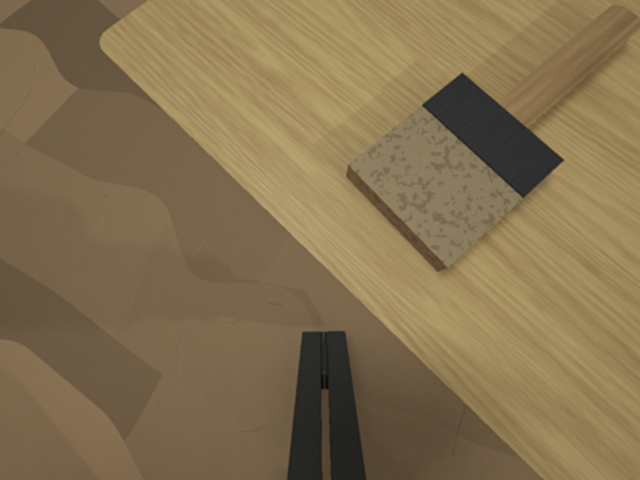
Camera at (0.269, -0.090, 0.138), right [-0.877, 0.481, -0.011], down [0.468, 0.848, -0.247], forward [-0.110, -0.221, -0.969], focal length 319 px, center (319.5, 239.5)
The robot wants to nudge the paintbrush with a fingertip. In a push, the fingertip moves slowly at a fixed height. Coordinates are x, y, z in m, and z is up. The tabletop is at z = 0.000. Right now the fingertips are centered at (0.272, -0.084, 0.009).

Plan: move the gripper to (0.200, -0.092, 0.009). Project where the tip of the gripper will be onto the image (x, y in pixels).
(465, 234)

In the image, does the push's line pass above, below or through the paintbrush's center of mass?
Below it

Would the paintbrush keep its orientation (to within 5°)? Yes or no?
No

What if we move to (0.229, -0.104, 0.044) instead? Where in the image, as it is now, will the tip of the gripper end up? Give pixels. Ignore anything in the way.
(413, 214)
